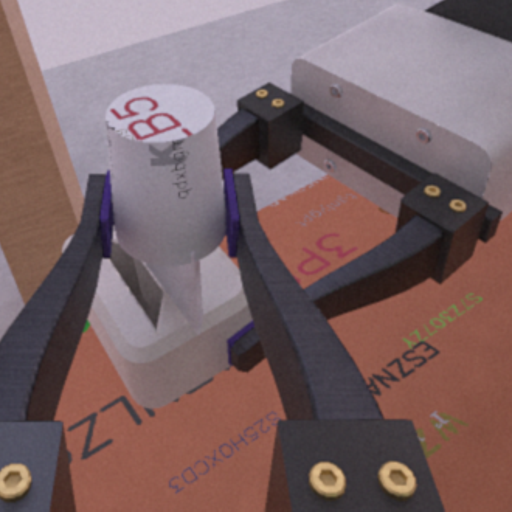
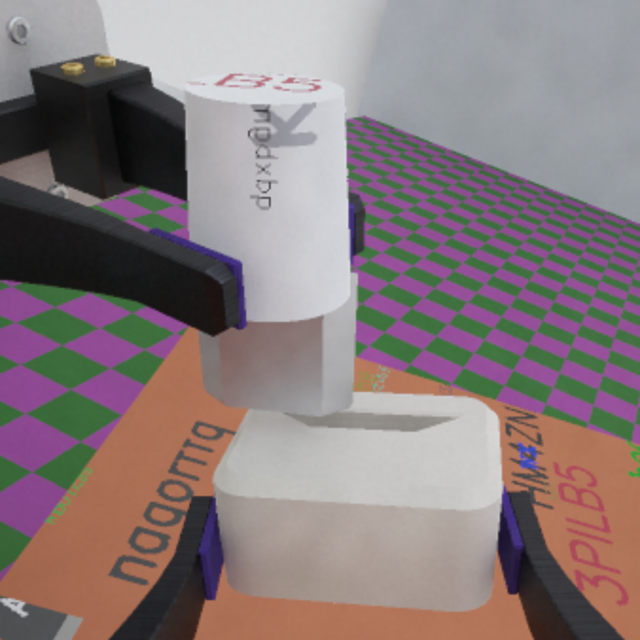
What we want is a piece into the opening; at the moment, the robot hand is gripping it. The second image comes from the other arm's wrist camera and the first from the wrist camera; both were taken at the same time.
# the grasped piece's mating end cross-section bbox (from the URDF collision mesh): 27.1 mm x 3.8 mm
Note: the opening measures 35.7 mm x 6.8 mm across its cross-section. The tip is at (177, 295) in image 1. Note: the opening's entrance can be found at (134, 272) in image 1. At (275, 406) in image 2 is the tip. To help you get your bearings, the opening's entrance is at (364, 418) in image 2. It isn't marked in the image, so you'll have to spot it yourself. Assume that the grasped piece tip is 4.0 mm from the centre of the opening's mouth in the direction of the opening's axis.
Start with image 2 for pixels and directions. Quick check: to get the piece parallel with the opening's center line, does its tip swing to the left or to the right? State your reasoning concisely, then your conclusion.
Tip at (275, 406)
50 mm back along its center line: (265, 100)
If it were straight, that would be at (251, 95)
The difference has a component of 15.8 px to the right
At about 7.14 px/mm, that's 15.8 / 7.14 = 2.2 mm
Its tail end leans asin(2.2 / 50) = 3° that way, so its tip points to the left
Final answer: Right

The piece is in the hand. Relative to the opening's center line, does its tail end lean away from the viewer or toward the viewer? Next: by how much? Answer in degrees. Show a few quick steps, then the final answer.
If it were straight, the piece would be seen about 63° from end-on
It's seen about 58° from end-on
Its tail end leans 63 - 58 = 5° toward the viewer, so its tip points away from the viewer
Final answer: Toward, 5°

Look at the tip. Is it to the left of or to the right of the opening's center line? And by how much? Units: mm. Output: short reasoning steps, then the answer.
Tip at (275, 406), opening at (364, 418)
Gap along the axis ≈ 4.0 mm
Pushed straight in, it lands at (276, 425)
Its miss has a component of 88.0 px to the left
Scale that way ≈ 5.54 px/mm
Offset = 88.0 / 5.54 = 15.9 mm
Final answer: Left, 15.9 mm

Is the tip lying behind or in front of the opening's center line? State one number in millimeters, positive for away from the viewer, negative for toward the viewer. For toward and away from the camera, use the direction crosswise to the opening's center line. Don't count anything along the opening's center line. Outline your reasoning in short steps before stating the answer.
Image 2: tip at (275, 406), opening at (364, 418)
Image 1: tip at (177, 295), opening at (134, 272)
Let g be the gap along the axis, d the offset away from image 2's camera, and s the offset to the right in image 2
s ≈ -15.9 mm
In image 2 it looks 2.4 mm out along the axis: 0.88 g + 0.47 d + 0.03 s = 2.4
In image 1 it looks 8.7 mm across the axis (right is positive): -0.88 d - 0.47 s = 8.7
Solving: g = 4.0 mm, d = -1.4 mm
Final answer: -1.4
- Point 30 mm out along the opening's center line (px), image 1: (114, 189)
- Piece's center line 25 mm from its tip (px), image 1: (169, 215)
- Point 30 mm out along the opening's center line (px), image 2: (362, 255)
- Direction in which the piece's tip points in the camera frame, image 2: [-0.04, 0.81, 0.59]
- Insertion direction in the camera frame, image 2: [0.01, 0.86, 0.51]
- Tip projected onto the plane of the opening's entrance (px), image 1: (179, 305)
